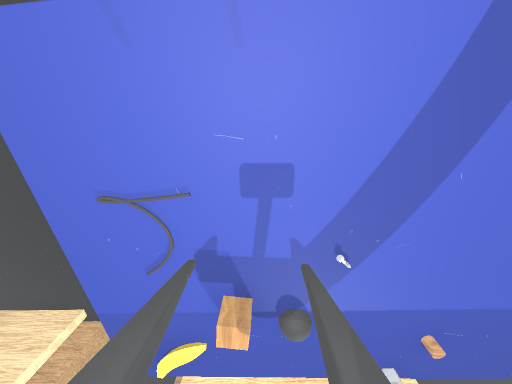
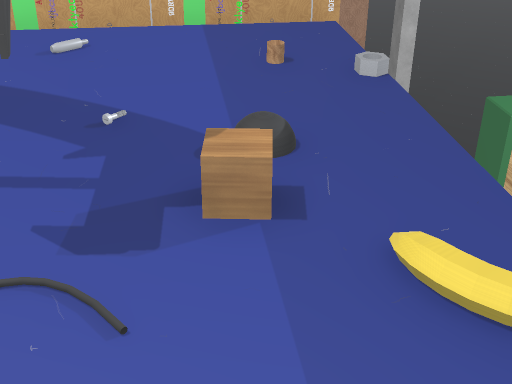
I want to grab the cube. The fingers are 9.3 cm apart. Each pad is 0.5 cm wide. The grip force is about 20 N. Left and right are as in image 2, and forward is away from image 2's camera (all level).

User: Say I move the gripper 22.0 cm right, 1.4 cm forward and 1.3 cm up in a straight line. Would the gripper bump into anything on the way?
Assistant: No
